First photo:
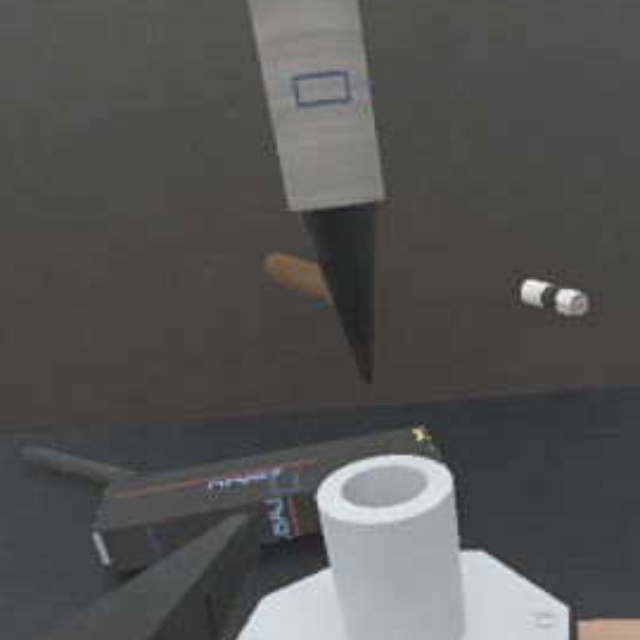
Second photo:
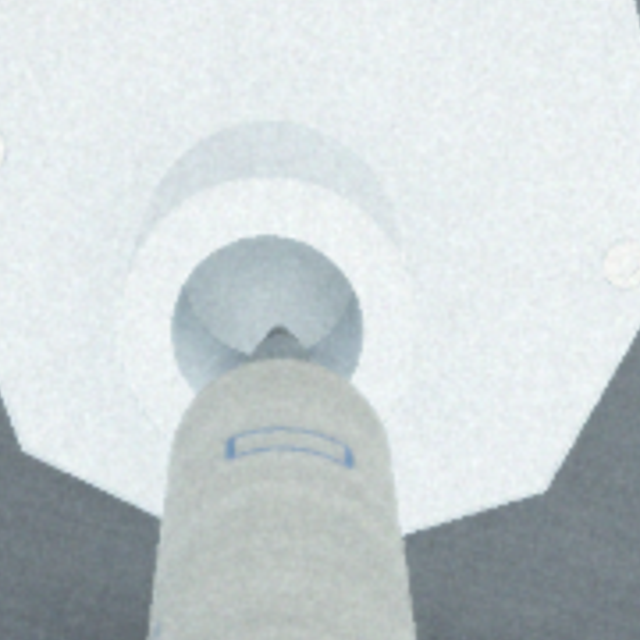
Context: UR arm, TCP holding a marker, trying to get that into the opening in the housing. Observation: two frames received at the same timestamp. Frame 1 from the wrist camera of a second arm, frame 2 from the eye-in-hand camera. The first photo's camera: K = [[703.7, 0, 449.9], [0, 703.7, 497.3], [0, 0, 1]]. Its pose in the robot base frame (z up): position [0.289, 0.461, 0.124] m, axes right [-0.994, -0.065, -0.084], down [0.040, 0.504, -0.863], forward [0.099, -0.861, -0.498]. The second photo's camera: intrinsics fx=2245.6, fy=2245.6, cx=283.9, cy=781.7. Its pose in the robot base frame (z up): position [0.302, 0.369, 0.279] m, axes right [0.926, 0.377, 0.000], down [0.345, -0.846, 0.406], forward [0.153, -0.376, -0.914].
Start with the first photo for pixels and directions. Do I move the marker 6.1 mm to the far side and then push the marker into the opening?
Not yet. Tilt the marker's tail end 5° to the near side, pivoting on its leading end. Then make that move, and slide it straight in.
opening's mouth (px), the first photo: [384, 485]
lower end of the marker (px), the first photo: [368, 383]
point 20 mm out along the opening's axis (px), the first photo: [372, 405]
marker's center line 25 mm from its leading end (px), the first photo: [346, 256]
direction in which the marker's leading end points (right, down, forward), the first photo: [0.11, 0.90, 0.43]
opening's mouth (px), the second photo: [267, 332]
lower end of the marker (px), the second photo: [279, 334]
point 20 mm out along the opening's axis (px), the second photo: [266, 379]
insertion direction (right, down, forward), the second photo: [0.00, -0.41, 0.91]
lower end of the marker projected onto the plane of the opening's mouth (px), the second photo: [280, 275]
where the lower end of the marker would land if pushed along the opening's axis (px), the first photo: [385, 498]

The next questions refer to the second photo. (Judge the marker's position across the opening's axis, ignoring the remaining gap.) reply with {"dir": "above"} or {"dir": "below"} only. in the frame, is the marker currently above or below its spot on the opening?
{"dir": "above"}
